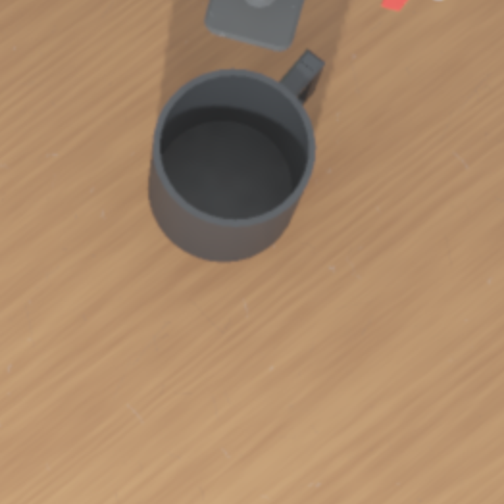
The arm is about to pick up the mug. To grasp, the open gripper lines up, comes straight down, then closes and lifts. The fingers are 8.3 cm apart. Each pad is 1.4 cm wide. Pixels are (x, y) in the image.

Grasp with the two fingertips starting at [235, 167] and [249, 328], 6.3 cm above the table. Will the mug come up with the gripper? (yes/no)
yes
